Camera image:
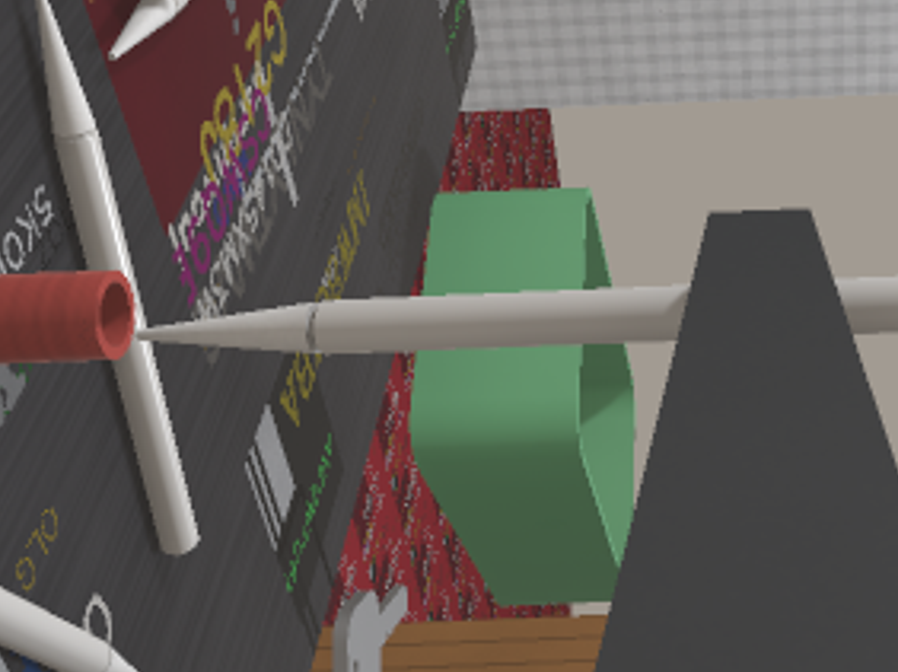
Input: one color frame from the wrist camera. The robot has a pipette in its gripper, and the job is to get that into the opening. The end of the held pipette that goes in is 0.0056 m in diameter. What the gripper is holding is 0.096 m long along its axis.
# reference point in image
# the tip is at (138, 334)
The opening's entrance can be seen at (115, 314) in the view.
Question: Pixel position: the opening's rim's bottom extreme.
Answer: (115, 347)
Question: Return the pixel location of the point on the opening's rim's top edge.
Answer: (115, 281)
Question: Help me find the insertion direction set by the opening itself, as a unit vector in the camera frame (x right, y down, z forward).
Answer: [-1.00, 0.04, 0.00]
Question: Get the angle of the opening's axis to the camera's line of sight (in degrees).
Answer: 66°
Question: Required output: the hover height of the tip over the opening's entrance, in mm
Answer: 1.4 mm
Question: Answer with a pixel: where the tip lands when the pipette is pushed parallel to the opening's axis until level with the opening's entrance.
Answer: (125, 335)
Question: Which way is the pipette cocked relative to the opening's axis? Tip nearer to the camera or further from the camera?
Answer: Further
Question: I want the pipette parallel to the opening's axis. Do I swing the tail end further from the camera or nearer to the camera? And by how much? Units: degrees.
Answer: Further, 7°
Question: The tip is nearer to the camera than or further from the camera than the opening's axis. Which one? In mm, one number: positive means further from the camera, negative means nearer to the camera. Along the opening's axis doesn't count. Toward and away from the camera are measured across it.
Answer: 2.5
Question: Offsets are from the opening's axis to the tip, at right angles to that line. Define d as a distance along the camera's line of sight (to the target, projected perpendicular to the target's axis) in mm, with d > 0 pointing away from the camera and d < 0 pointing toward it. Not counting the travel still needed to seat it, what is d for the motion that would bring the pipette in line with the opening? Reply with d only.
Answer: -2.5
